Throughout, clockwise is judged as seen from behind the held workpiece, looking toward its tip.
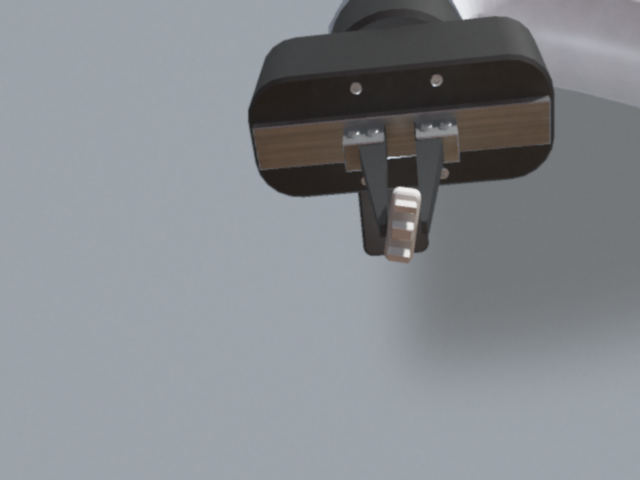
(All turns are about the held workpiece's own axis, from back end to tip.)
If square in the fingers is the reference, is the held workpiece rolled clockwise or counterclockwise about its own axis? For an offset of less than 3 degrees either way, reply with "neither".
counterclockwise
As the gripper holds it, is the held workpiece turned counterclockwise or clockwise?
counterclockwise
